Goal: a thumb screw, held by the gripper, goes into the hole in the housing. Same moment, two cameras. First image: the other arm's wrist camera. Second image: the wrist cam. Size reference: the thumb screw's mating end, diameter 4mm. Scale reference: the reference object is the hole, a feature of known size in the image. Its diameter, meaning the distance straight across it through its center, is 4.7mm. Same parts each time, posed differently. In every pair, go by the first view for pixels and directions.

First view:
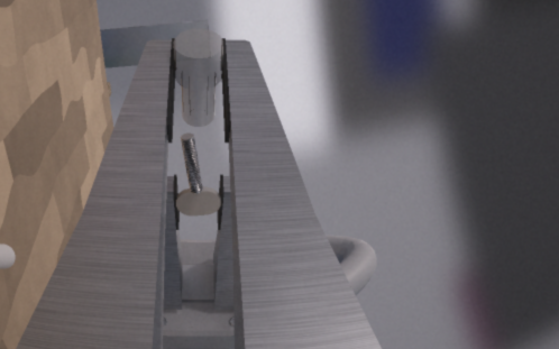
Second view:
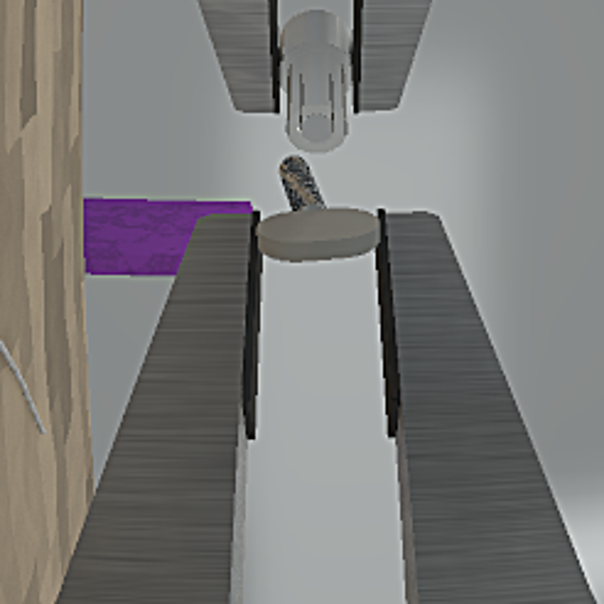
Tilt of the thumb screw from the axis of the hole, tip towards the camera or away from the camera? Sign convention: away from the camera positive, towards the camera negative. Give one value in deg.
20
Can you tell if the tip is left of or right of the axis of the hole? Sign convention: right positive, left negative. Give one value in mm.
-3.2
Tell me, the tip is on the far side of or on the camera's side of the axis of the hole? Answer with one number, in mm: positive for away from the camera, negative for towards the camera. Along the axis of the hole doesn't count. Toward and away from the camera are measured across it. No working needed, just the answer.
0.2
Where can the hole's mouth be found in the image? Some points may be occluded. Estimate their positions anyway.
[198, 115]
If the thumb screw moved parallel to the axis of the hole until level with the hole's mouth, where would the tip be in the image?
[186, 114]

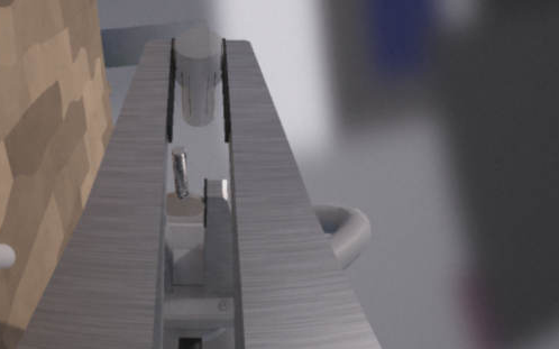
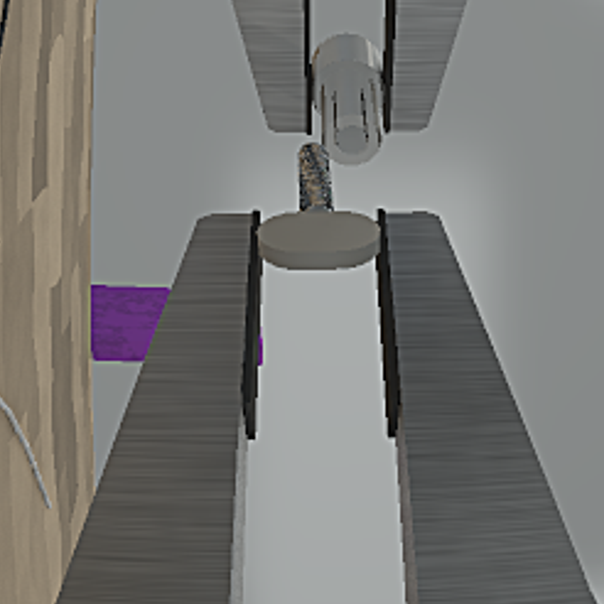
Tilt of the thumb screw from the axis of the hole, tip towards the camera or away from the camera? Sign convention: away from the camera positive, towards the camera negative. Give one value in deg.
8
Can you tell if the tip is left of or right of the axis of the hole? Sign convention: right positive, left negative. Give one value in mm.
-5.6
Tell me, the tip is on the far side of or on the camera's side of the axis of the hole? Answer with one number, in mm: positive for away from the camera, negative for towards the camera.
-3.6
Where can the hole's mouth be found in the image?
[198, 115]
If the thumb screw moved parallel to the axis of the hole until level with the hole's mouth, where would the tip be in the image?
[177, 125]

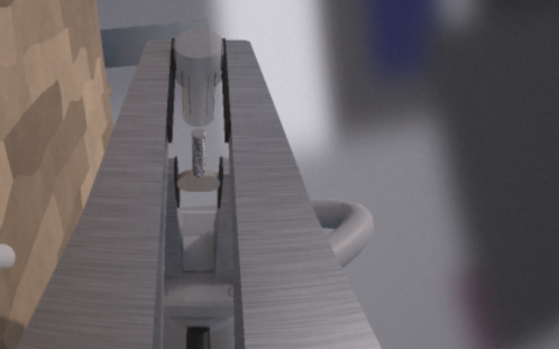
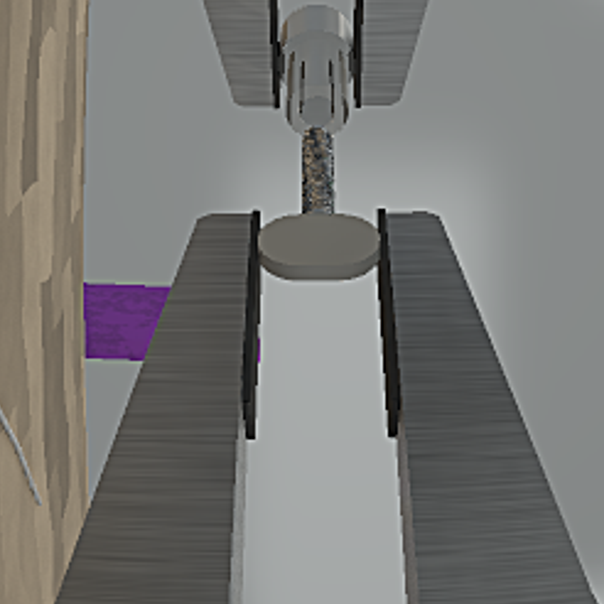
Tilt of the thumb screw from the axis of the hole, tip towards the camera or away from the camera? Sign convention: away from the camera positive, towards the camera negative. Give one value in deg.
0
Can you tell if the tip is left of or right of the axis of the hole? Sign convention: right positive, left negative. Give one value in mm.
0.0
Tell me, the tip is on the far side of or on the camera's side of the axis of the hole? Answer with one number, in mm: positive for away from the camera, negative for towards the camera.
0.0
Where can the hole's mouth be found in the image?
[198, 115]
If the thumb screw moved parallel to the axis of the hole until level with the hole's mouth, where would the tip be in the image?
[198, 115]

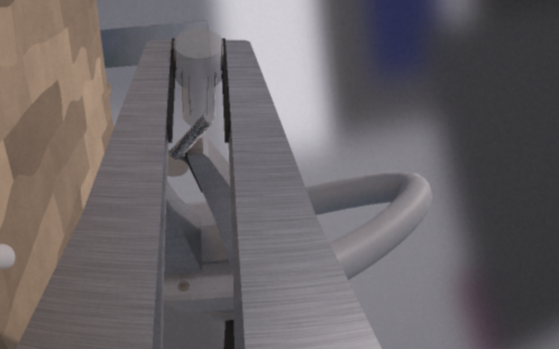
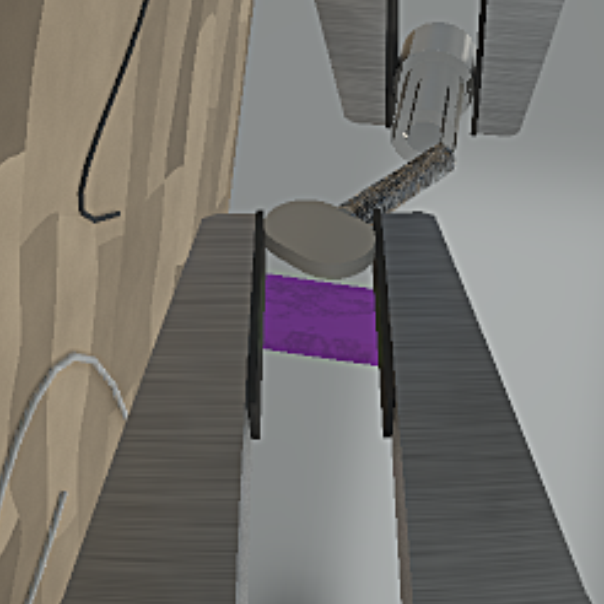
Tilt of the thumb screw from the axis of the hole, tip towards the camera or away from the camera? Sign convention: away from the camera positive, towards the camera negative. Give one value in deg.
1
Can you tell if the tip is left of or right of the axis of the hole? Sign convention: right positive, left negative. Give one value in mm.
2.8
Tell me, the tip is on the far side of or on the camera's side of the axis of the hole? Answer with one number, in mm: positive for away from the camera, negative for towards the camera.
1.3
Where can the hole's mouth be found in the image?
[198, 115]
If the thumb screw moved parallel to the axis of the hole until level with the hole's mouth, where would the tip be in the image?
[209, 111]

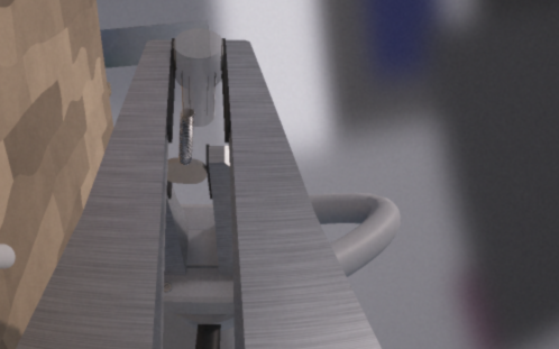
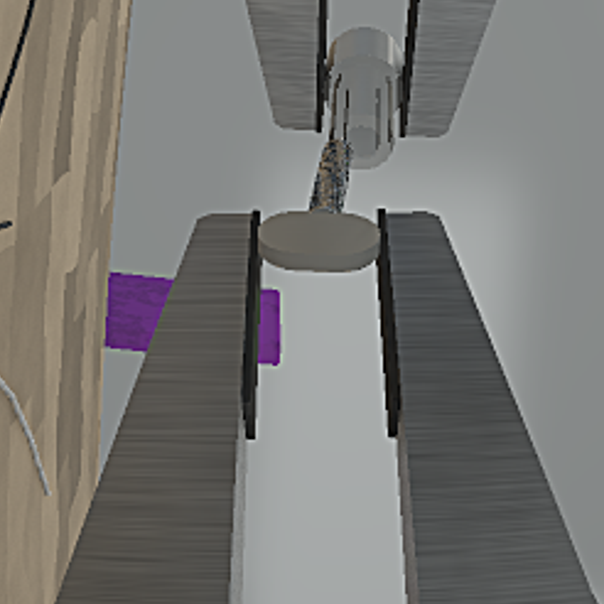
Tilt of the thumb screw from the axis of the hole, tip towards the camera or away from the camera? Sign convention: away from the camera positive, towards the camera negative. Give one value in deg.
6
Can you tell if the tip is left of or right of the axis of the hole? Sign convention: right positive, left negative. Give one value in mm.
-2.9
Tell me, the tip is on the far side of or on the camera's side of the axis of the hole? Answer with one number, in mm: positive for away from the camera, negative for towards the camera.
1.5
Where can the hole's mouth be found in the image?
[198, 115]
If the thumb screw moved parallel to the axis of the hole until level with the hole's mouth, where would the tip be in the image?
[187, 111]

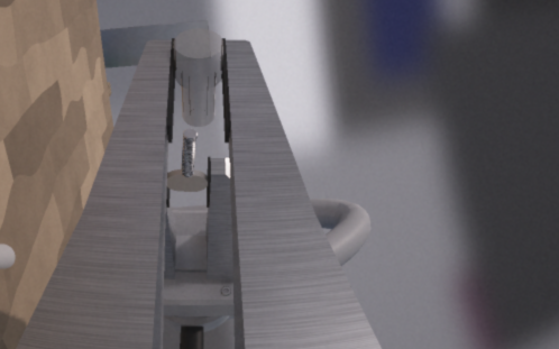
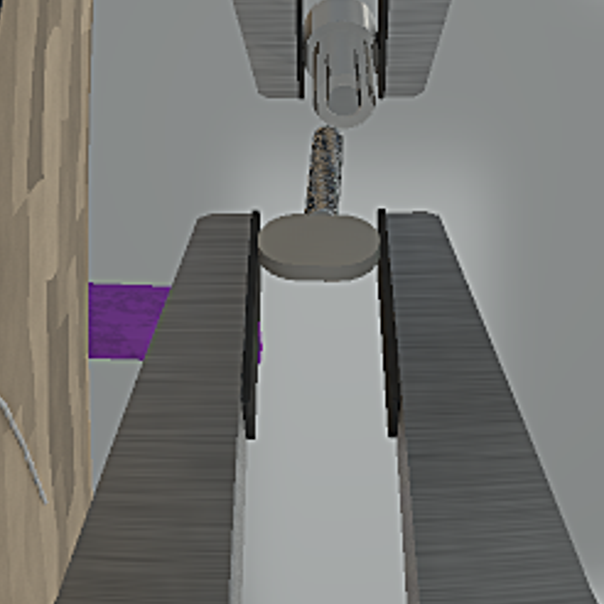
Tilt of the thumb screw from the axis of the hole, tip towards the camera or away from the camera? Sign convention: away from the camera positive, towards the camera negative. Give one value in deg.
0
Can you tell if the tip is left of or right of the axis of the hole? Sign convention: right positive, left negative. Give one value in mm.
-2.3
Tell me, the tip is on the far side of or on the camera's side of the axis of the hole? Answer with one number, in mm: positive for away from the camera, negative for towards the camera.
0.9
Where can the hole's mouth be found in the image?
[198, 115]
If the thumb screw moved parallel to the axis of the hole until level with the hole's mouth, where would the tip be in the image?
[189, 112]
